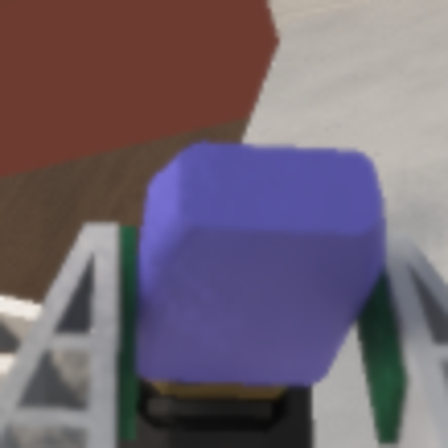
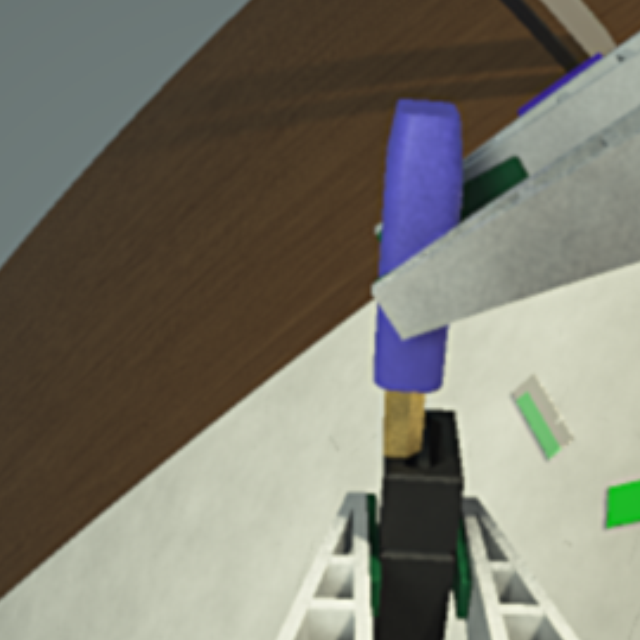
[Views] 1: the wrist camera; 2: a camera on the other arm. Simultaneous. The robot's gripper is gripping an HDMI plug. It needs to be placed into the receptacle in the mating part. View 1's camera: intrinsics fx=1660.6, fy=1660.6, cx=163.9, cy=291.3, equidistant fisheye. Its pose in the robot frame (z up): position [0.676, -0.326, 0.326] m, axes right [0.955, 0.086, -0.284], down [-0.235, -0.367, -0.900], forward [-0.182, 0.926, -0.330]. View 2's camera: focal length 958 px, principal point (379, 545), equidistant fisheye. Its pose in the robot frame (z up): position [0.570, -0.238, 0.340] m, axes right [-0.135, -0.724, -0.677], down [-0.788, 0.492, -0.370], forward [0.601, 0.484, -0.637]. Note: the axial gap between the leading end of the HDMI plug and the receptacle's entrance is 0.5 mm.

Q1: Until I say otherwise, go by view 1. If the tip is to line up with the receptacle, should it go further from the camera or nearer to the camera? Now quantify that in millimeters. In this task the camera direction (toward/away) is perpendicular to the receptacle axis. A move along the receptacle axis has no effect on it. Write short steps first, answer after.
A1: View 1: tip at (219, 374), receptacle at (210, 405)
View 2: tip at (401, 432), receptacle at (423, 439)
Let g be the gap along the axis, d the offset away from view 1's camera, and s the offset to the right in view 1
s ≈ 0.0 mm
In view 1 it looks 2.9 mm out along the axis: 0.31 g + 0.95 d = 2.9
In view 2 it looks 0.7 mm out along the axis: 0.89 g + 0.08 d + 0.46 s = 0.7
Solving: g = 0.5 mm, d = 2.9 mm
Answer: 2.9 mm nearer
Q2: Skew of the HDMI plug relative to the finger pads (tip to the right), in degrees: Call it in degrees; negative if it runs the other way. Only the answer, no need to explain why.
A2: -2
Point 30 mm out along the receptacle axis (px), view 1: (242, 280)
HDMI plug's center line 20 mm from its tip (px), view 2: (413, 277)
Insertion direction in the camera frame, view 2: [-0.06, 0.82, 0.56]
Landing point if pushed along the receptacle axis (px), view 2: (400, 435)
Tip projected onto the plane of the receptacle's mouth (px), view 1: (218, 375)
